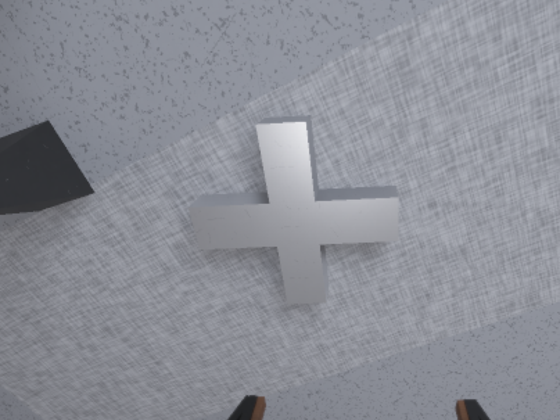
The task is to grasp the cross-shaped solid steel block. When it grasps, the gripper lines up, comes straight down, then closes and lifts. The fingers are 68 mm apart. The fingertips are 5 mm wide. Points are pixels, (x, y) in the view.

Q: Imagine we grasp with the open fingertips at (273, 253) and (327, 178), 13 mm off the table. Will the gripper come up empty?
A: No.
